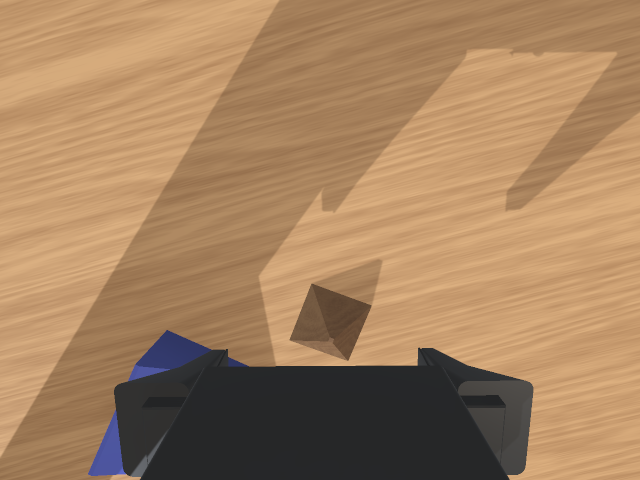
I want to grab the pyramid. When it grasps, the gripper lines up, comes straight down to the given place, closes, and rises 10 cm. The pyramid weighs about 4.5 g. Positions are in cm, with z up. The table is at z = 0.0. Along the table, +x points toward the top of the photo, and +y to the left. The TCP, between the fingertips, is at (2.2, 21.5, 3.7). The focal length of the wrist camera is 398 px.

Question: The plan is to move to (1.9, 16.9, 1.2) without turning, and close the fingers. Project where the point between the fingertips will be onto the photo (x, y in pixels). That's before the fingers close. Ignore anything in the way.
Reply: (418, 338)

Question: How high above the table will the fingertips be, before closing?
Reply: 1.2 cm

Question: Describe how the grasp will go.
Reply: A finger hits the pyramid on the way in.

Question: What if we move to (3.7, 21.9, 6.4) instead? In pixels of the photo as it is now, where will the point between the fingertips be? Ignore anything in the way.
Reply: (312, 355)

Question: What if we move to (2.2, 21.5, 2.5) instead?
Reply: (322, 345)
